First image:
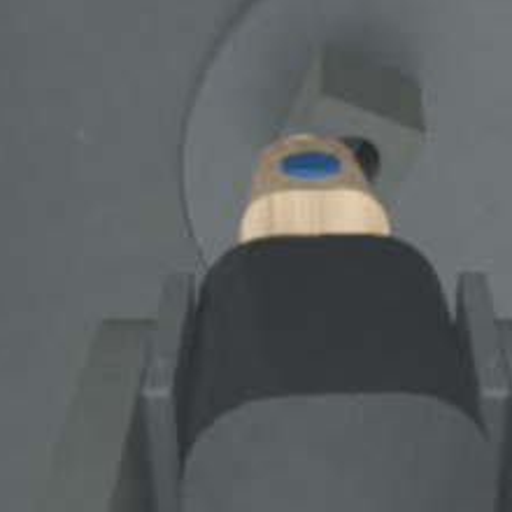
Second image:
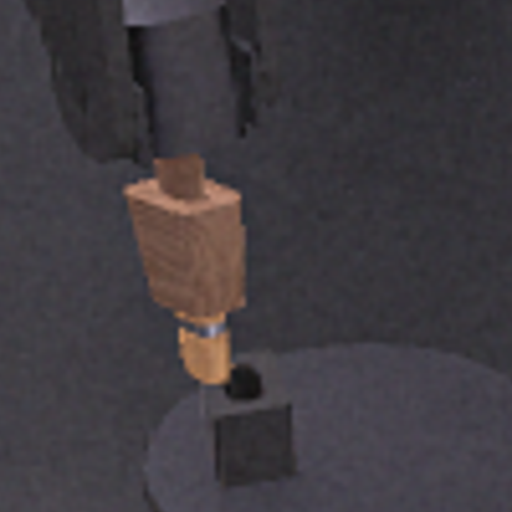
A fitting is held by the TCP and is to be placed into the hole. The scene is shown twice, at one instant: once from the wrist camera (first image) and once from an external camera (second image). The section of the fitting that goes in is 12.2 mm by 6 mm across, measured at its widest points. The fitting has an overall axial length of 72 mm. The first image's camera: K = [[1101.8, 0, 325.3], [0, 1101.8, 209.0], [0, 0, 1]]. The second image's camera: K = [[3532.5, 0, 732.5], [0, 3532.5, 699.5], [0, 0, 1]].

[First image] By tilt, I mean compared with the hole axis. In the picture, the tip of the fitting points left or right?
left
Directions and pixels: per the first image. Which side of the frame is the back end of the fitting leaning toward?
Right
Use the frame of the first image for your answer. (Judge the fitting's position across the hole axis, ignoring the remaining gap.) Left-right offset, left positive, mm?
5 mm
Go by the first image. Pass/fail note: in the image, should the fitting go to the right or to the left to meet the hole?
To the right
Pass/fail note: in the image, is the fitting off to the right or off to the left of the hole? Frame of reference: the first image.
Off to the left
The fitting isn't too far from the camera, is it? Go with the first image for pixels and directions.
No, it isn't.
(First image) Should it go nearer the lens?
No
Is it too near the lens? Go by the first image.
Yes
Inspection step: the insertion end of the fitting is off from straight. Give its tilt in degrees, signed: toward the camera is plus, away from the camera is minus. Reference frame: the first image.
-9.8°
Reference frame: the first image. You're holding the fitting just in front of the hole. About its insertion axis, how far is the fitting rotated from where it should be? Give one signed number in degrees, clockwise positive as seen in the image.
-23.1°
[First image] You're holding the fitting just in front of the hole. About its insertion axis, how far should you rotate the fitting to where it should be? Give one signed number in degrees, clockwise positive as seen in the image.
+23.1°
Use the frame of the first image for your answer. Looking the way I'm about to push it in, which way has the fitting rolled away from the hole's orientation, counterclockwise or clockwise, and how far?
Counterclockwise, 23.1°.
